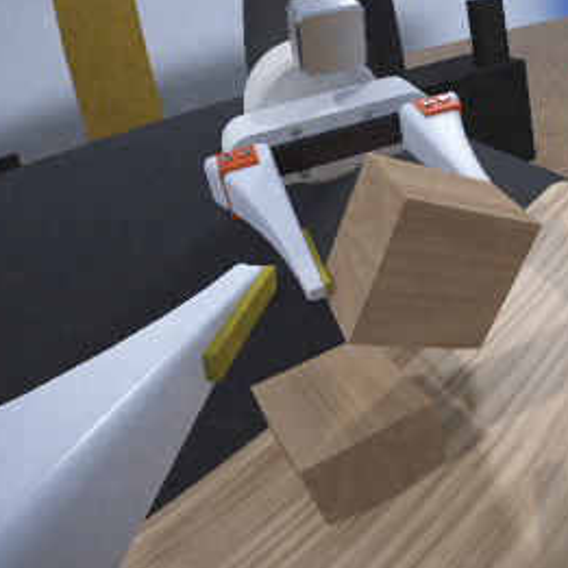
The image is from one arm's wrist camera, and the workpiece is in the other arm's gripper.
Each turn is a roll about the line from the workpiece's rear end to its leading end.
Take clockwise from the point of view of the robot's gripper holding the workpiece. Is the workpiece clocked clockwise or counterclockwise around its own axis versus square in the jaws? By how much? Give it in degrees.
31 degrees counterclockwise
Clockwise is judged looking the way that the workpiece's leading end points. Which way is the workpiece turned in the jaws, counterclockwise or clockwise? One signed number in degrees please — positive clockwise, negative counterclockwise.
-31
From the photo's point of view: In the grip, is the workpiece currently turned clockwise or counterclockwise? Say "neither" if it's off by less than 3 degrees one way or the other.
clockwise
